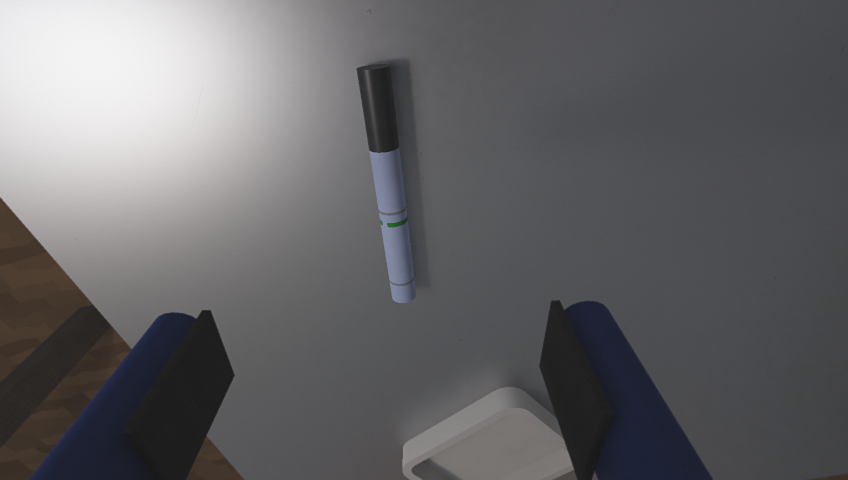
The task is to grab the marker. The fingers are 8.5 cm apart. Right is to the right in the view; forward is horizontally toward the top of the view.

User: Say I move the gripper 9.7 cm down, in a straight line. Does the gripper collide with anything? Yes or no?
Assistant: No

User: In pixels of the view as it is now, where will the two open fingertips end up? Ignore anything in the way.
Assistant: (306, 192) and (487, 187)
